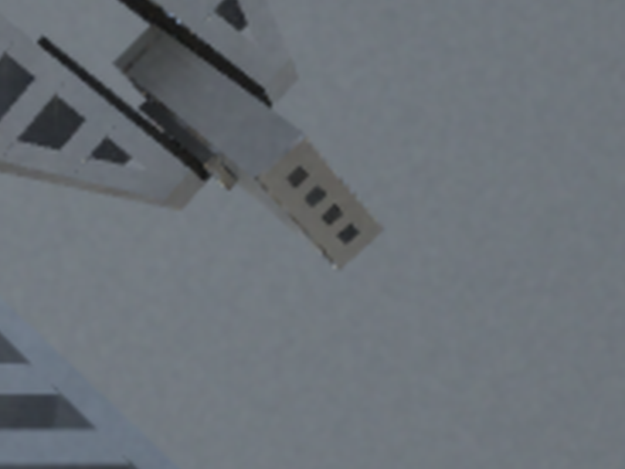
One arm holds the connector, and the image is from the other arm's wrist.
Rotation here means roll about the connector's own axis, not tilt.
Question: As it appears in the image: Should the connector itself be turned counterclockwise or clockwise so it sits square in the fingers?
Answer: Counterclockwise
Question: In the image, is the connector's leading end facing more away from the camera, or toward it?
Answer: Toward
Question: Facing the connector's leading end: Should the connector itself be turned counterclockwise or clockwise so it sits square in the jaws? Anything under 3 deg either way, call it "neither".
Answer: Counterclockwise
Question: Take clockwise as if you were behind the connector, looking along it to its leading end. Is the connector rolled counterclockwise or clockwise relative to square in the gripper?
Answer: Counterclockwise
